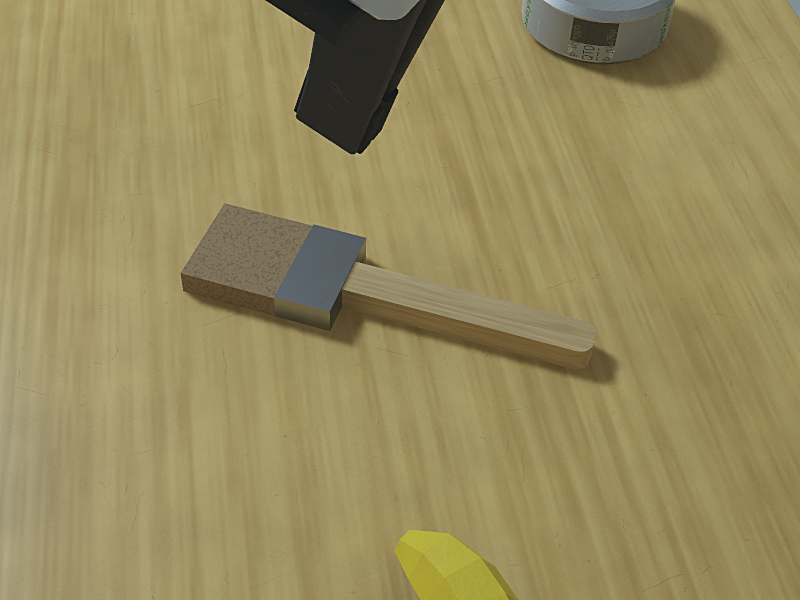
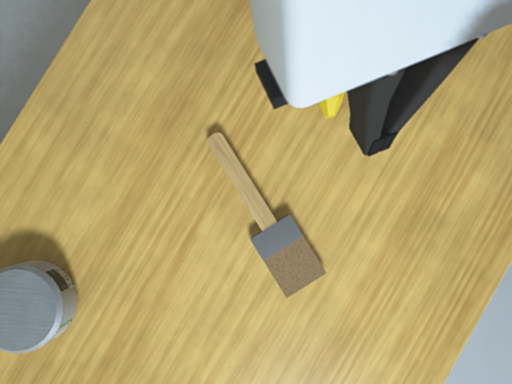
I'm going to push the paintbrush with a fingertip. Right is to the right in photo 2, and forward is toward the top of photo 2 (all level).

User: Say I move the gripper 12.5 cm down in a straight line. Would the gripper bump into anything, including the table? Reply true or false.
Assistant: false
